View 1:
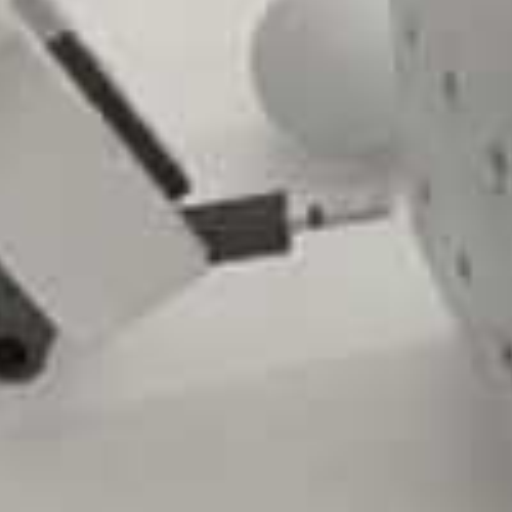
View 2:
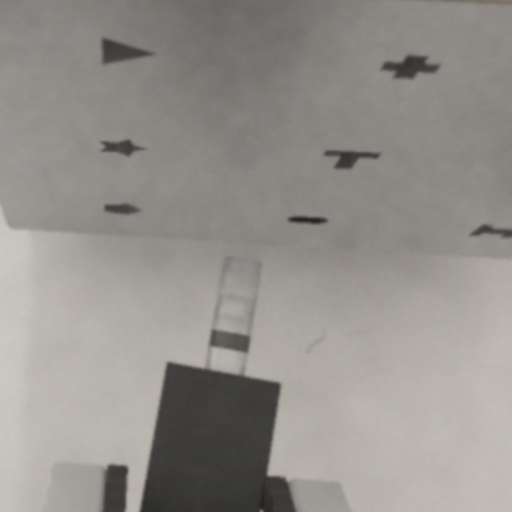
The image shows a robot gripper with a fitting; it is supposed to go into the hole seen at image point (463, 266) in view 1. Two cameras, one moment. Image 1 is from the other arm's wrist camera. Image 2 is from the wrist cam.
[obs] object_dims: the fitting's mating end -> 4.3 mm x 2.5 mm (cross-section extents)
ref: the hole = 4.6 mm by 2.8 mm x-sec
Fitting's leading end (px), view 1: (391, 204)
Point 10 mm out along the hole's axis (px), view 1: (381, 279)
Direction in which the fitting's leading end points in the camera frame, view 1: [0.99, -0.16, 0.03]
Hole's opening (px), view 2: (307, 220)
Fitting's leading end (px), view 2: (243, 260)
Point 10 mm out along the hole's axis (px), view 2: (306, 304)
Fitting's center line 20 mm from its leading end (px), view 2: (212, 444)
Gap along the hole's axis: 0.0067 m
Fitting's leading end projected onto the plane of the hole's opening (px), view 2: (245, 202)
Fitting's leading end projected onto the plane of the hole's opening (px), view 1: (445, 195)
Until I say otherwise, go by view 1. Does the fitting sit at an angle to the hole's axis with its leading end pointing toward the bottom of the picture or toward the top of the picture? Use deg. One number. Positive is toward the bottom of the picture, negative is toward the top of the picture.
0
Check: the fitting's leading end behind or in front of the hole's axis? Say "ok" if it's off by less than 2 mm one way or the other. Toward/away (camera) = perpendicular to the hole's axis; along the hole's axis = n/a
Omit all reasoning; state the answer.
Behind
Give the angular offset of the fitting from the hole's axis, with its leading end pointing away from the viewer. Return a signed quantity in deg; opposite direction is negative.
-8
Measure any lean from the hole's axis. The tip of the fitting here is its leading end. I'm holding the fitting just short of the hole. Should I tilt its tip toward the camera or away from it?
Away from the camera.
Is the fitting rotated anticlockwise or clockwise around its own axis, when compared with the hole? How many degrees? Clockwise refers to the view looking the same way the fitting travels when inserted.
Hard to tell from this view: somewhere between 13° clockwise and 16° anticlockwise. A closer look or another angle would help.
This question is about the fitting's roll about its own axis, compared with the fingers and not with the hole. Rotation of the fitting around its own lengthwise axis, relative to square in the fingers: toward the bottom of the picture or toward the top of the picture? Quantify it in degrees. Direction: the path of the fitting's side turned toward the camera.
Hard to tell from this view: somewhere between 33° up and 4° up. A closer look or another angle would help.
